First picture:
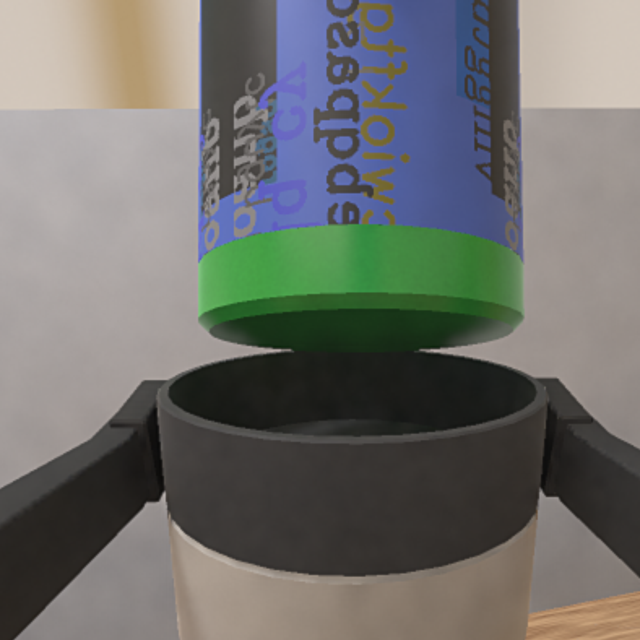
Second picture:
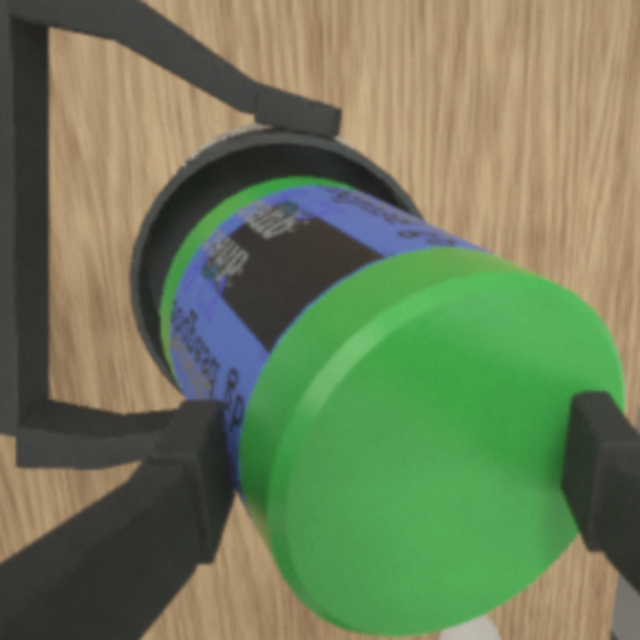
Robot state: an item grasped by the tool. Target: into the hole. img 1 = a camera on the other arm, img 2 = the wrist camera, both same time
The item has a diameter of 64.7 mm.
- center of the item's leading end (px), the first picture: [361, 336]
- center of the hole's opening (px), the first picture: [353, 378]
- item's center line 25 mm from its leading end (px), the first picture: [360, 217]
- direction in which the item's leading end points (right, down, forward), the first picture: [0.01, 1.00, -0.04]
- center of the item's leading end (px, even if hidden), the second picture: [298, 314]
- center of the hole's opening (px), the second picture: [292, 297]
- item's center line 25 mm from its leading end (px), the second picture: [337, 351]
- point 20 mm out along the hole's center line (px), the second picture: [296, 321]
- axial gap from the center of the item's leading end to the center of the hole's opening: 8.7 mm
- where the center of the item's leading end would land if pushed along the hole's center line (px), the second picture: [296, 304]
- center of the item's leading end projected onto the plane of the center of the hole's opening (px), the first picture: [361, 377]

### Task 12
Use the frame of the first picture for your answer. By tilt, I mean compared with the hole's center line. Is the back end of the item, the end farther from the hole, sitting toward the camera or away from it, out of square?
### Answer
Away from it

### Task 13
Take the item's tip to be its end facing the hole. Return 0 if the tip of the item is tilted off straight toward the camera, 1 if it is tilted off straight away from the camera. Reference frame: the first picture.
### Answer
0

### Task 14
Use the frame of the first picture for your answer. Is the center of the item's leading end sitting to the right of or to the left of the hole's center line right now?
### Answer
right

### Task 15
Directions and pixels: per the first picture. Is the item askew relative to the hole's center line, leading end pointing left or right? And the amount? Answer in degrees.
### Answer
0°

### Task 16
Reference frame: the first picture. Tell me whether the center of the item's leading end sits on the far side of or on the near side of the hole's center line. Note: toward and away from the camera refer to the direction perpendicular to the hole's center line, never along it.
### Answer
far side

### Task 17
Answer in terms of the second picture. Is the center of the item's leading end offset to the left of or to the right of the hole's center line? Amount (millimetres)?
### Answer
0.6 mm right
